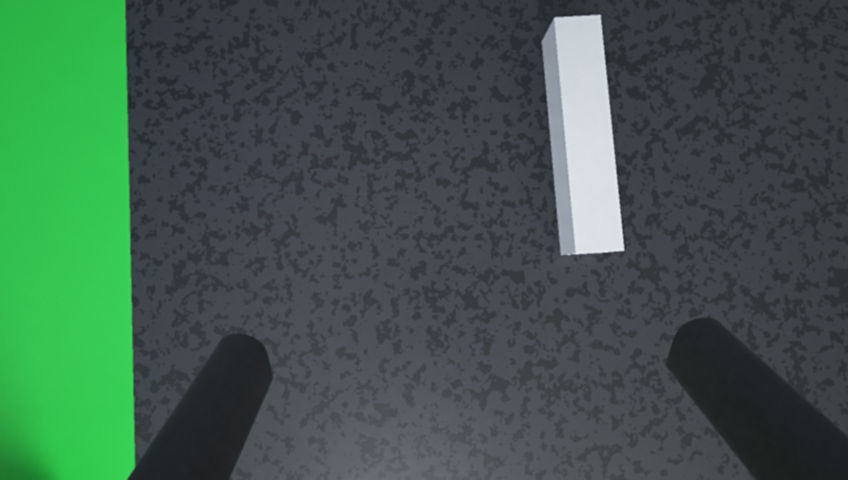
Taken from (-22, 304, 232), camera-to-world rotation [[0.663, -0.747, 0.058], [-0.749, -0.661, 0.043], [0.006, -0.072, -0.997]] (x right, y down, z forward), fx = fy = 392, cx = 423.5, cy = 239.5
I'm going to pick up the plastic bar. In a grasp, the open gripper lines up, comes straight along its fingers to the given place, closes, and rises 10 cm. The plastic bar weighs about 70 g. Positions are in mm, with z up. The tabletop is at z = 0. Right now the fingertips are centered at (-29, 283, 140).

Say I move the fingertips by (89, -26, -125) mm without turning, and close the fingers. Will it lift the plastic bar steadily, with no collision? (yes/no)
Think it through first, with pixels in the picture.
Open fingertips: (501, 216) and (663, 211)
Their height above the table: 15 mm
Way in: clear.
The fingers overlap it by 13 mm from their tips.
Width at the pads: 25 mm
Once gripped, the pads press on it head-on.
Weight: about 70 g
Center of mass: (580, 138)
The pads can hold that.
Answer: yes

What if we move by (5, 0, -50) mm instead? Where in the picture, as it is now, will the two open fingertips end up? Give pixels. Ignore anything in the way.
(335, 314) and (589, 305)

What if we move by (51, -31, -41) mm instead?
(488, 274) and (755, 265)

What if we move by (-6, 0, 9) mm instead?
(235, 390) and (673, 374)

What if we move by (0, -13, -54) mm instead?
(355, 348) and (602, 339)

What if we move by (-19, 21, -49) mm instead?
(245, 327) and (502, 318)

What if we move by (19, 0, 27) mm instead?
(287, 307) and (840, 288)

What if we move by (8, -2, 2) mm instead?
(298, 339) and (700, 325)

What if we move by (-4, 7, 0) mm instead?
(236, 349) and (629, 335)
